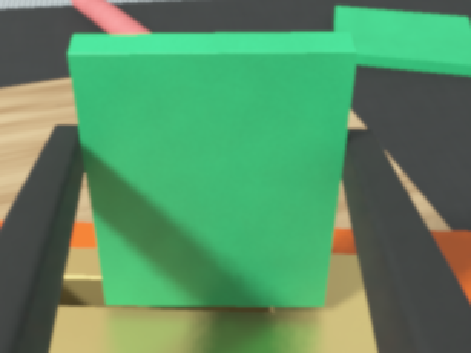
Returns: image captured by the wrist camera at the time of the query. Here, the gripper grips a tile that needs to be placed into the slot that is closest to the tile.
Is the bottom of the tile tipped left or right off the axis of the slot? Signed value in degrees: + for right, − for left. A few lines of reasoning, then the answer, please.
Bottom at (214, 295)
50 mm back along its center line: (212, 149)
If it were straight, that would be at (217, 140)
The difference has a component of 6.1 px left
At about 4.64 px/mm, that's 6.1 / 4.64 = 1.3 mm
Its top leans asin(1.3 / 50) = 1° that way, so its bottom points right
So: 1
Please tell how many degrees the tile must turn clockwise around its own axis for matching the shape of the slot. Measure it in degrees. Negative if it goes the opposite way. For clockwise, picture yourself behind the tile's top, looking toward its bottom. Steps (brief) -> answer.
Across its bottom, its midline runs from (107, 294) to (322, 295)
Matched to the slot, that would run from (107, 293) to (322, 296)
So it's rolled about 0°
So: 0
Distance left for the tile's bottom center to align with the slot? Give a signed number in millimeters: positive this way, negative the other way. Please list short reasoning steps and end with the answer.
Bottom at (214, 295), slot at (160, 293)
Gap along the axis ≈ 2.8 mm
Pushed straight in, it lands at (213, 302)
Its miss has a component of 53.1 px right
Scale that way ≈ 3.88 px/mm
Offset = 53.1 / 3.88 = 13.7 mm
So: 13.7
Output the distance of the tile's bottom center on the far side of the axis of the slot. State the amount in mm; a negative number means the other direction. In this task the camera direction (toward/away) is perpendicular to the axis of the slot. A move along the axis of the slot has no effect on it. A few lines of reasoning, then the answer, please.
Bottom at (214, 295), slot at (160, 293)
Gap along the axis ≈ 2.8 mm
Pushed straight in, it lands at (213, 302)
Its miss has a component of 9.4 px closer to the camera
Scale that way ≈ 3.28 px/mm
Offset = 9.4 / 3.28 = 2.9 mm
So: -2.9
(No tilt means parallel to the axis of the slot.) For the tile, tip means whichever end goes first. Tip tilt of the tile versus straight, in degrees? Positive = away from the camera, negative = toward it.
+3°
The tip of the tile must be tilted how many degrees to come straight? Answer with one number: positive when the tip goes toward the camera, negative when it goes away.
+3°
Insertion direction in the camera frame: [0.01, 0.87, 0.50]
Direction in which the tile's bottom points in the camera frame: [0.03, 0.84, 0.55]
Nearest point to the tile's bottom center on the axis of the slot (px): (160, 285)
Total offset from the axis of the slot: 14.0 mm
